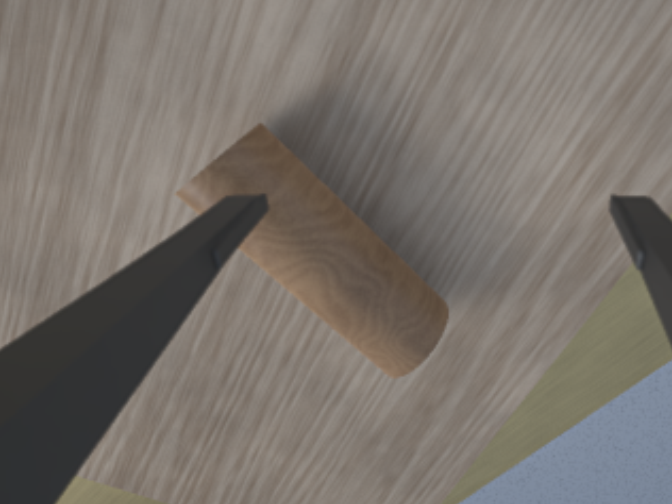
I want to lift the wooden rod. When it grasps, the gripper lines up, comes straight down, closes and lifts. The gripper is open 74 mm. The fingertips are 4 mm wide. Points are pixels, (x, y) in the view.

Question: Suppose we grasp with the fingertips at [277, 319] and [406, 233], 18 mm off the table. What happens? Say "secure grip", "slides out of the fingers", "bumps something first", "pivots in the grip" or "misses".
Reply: secure grip
